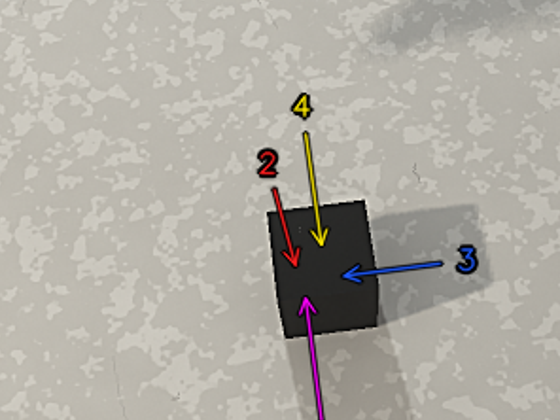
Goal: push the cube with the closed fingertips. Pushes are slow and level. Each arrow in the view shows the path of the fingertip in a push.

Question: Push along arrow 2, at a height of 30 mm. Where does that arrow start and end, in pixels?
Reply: From (274, 189) to (295, 264)

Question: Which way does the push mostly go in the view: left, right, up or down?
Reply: down

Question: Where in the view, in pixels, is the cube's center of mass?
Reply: (323, 271)

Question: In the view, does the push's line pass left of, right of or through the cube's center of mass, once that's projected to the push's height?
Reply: Left of it

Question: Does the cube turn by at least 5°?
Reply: Yes.
